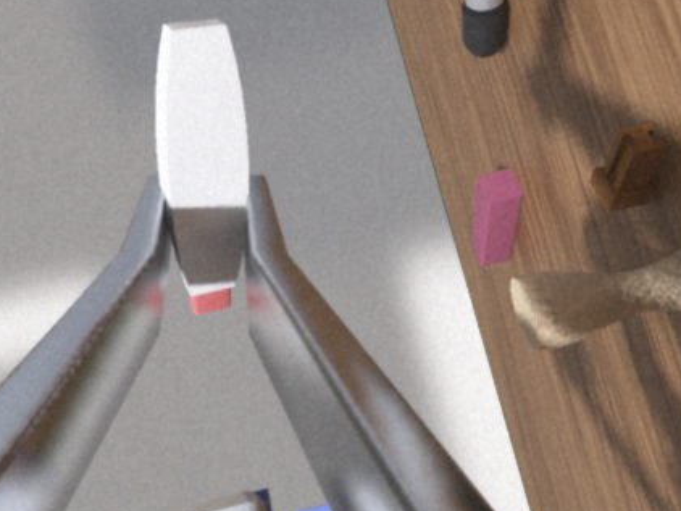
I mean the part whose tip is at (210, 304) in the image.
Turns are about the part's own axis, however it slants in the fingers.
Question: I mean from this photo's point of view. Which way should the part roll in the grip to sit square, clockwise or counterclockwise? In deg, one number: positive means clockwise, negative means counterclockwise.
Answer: 17

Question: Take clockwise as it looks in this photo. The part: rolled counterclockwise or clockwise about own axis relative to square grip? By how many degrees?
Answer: 17° counterclockwise

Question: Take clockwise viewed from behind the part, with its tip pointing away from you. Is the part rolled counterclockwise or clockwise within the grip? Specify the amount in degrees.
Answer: 17° counterclockwise

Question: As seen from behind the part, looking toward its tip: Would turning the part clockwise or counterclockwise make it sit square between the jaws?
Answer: Clockwise
